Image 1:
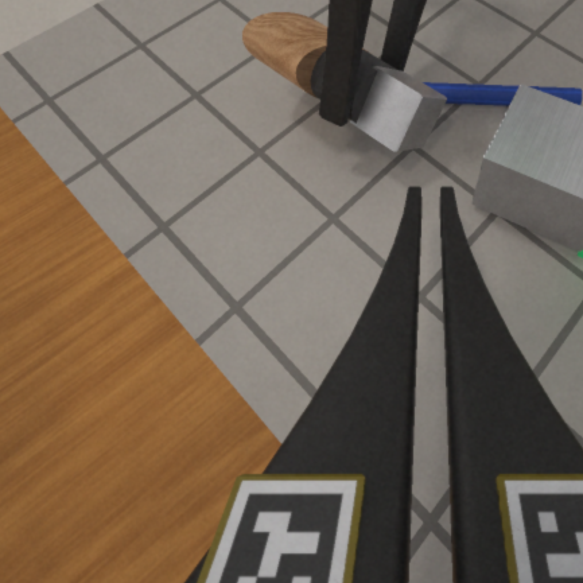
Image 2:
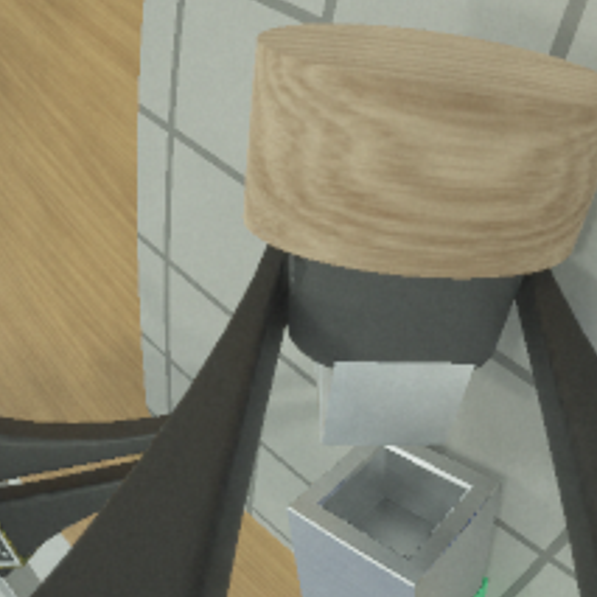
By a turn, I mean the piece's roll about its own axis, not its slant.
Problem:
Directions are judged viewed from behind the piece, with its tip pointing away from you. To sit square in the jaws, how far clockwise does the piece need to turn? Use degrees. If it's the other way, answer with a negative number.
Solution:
9

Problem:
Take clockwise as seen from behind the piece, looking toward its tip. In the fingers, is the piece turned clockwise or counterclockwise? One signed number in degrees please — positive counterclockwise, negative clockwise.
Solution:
9

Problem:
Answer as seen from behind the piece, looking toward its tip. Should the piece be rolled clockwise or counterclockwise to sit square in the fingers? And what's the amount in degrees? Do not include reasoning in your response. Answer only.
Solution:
9° clockwise
